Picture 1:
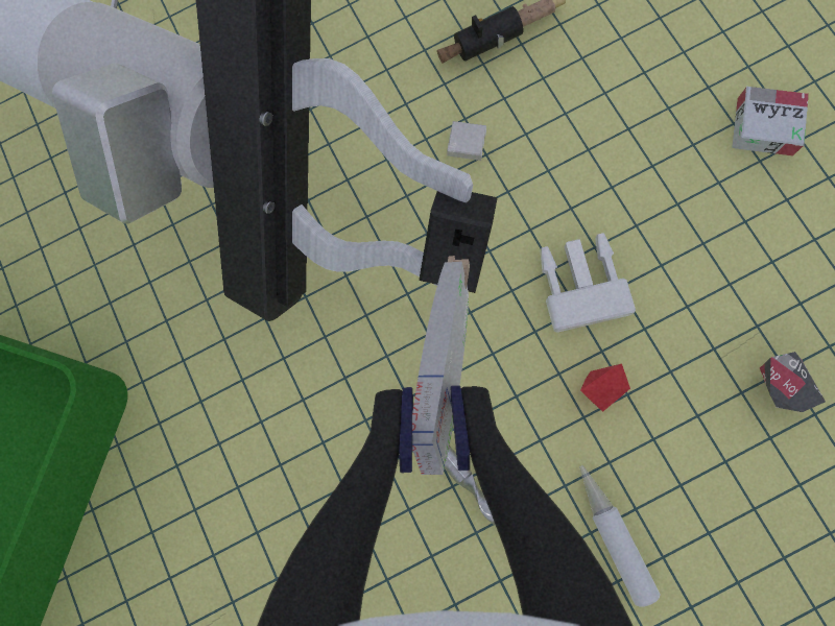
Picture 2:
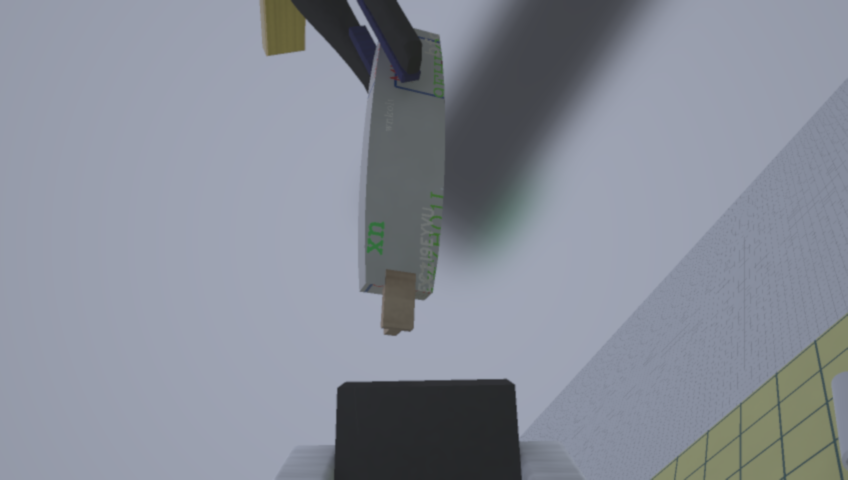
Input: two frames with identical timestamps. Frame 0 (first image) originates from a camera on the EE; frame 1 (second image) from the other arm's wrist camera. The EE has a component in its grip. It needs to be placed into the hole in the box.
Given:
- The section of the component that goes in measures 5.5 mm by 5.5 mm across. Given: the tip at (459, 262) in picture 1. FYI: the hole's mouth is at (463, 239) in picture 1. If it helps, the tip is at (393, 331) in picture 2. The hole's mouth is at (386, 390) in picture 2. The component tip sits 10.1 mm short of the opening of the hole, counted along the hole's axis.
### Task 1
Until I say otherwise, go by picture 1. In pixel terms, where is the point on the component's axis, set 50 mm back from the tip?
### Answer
(436, 399)
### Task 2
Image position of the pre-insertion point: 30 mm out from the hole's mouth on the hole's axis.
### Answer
(447, 303)
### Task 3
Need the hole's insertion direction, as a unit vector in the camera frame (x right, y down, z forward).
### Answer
[0.19, -0.64, 0.74]
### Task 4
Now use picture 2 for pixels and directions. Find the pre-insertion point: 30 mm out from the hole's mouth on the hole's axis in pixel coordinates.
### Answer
(387, 225)
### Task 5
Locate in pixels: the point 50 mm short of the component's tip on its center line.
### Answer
(406, 95)
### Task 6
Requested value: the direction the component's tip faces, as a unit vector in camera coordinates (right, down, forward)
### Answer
[-0.03, 0.91, -0.41]
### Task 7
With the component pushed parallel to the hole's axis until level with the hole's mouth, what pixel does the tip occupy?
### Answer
(393, 391)
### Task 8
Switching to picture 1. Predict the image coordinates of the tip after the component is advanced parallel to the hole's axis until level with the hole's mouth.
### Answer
(464, 242)
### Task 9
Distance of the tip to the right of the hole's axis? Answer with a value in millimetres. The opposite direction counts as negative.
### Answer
+0.5
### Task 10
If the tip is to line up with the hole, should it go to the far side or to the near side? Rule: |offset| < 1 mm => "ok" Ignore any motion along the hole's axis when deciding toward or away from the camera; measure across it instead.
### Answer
near side
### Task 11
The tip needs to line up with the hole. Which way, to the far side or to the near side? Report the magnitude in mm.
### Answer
near side, 1.2 mm
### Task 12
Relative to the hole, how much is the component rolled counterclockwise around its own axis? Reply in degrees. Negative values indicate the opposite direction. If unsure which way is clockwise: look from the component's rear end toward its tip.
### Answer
+19.0
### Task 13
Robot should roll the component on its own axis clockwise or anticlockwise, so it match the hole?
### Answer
clockwise
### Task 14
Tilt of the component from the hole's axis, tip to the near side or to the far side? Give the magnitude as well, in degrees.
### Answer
near side, 2.7 degrees
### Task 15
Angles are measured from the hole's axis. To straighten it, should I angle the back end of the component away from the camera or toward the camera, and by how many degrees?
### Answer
Toward the camera, 2.7 degrees
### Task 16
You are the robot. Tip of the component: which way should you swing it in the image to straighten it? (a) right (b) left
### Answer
a
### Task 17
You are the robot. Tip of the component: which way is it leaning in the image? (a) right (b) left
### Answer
b
